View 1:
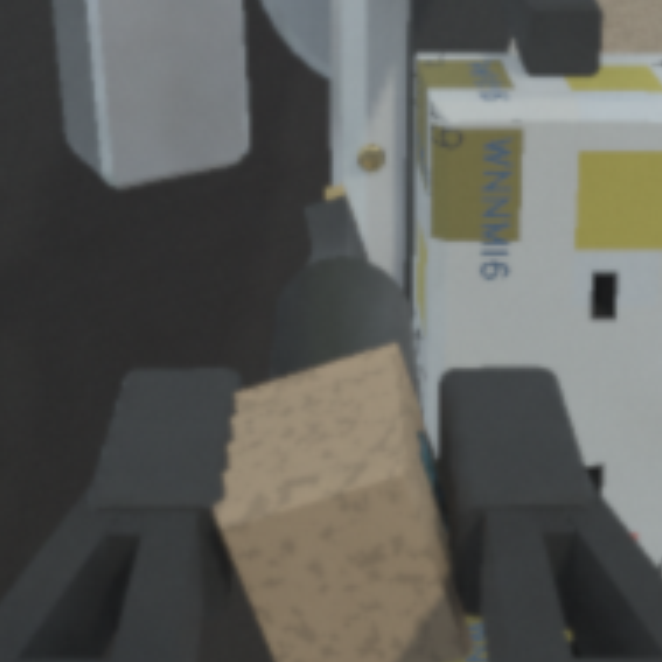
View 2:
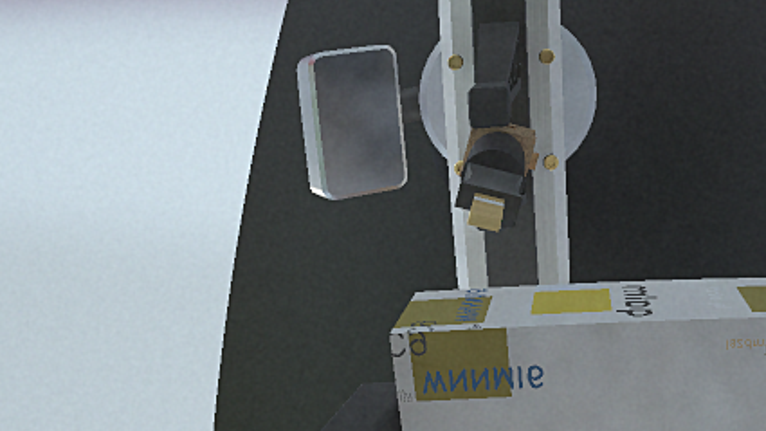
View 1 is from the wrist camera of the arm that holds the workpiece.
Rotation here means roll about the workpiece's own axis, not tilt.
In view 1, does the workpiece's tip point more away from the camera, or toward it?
Away

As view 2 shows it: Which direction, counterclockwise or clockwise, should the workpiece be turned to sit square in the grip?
Counterclockwise
